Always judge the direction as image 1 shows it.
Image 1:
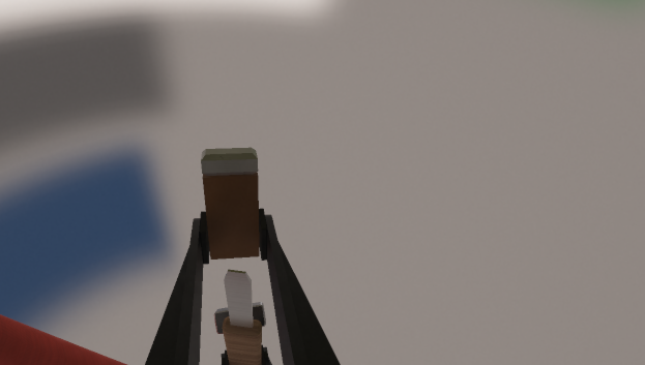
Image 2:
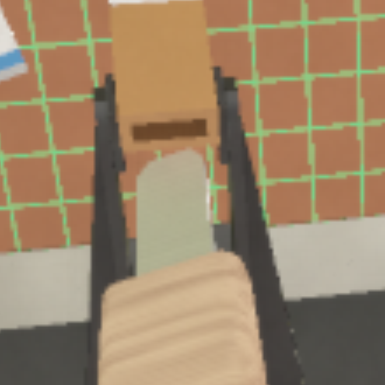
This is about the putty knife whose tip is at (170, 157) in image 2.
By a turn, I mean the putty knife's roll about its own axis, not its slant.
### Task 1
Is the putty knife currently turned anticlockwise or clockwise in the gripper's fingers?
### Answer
Clockwise

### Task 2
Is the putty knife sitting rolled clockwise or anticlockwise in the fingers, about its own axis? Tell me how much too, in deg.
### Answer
17° clockwise
